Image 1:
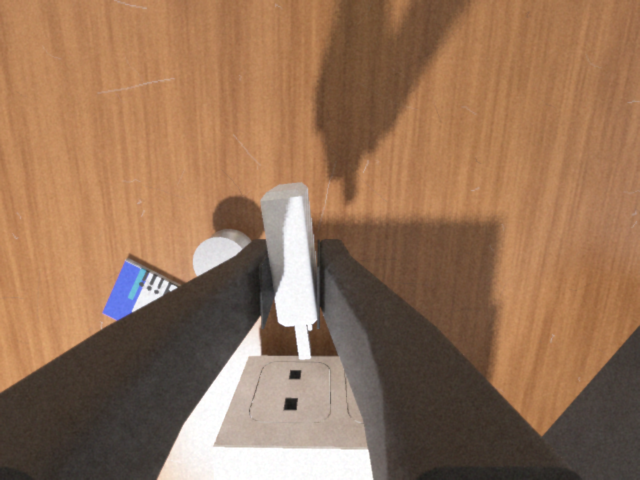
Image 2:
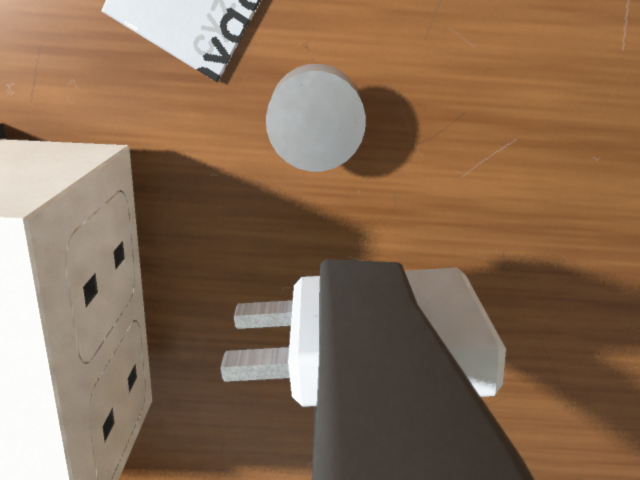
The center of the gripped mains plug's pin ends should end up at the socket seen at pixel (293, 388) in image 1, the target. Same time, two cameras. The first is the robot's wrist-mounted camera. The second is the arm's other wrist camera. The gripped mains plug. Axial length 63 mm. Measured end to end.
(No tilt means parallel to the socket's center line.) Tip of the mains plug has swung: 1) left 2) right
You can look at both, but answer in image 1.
2

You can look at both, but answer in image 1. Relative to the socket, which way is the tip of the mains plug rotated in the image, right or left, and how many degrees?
Right, 6 degrees

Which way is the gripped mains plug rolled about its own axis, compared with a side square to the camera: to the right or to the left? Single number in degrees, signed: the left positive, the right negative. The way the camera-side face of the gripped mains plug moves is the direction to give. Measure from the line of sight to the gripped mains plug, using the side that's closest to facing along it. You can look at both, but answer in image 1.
+6

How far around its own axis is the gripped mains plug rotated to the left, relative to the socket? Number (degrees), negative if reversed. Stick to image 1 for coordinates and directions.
-1

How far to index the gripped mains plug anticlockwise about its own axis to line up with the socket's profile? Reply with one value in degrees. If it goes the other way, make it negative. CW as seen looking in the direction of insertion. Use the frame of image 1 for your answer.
-1

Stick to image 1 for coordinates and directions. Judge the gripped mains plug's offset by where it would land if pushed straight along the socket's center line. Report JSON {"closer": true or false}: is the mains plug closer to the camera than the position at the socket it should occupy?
{"closer": true}

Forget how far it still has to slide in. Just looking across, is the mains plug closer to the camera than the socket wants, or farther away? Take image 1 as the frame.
closer
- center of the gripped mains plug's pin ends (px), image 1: (306, 340)
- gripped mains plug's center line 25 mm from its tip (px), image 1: (299, 283)
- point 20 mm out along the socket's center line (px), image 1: (292, 351)
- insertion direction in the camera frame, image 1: [0.00, 0.97, 0.23]
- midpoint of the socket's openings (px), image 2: (105, 271)
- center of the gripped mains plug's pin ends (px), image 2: (230, 339)
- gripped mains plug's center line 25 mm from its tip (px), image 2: (329, 333)
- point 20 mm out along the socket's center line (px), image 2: (178, 274)
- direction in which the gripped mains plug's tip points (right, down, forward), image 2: [-1.00, 0.06, 0.02]
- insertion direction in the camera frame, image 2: [-1.00, -0.04, -0.02]
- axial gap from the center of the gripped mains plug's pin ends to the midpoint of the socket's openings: 3.68 cm
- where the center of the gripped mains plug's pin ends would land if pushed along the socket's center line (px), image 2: (82, 333)
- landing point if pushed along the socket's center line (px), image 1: (307, 416)
